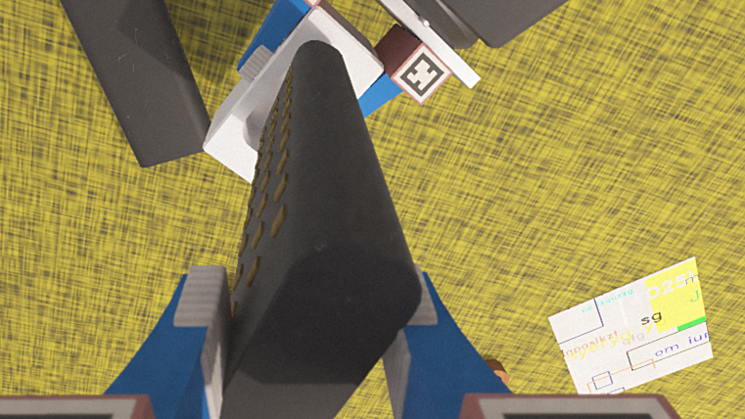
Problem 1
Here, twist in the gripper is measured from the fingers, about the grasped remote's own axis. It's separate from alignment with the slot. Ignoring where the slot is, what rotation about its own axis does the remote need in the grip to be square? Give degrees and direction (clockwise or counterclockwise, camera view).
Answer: 25.2° counterclockwise
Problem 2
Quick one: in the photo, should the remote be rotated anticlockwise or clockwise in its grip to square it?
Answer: It should be rotated anticlockwise in its grip.
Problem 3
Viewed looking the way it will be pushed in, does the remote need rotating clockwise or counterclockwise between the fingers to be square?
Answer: counterclockwise
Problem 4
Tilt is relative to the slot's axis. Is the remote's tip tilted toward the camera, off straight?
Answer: No.
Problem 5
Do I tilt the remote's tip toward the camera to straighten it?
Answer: Yes.
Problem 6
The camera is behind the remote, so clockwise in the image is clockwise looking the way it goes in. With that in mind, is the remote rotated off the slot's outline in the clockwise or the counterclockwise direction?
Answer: It's rotated off in the counterclockwise direction.
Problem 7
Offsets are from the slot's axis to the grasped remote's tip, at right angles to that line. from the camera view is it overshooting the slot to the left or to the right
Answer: to the right
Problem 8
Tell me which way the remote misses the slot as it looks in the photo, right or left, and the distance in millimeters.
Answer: Right, 3.6 millimeters
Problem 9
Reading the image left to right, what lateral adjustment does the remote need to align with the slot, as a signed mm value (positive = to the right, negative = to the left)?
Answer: -3.6 mm
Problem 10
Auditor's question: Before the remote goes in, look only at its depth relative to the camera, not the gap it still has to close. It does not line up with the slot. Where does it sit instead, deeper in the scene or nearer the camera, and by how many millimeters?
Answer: Nearer the camera, 4.0 mm
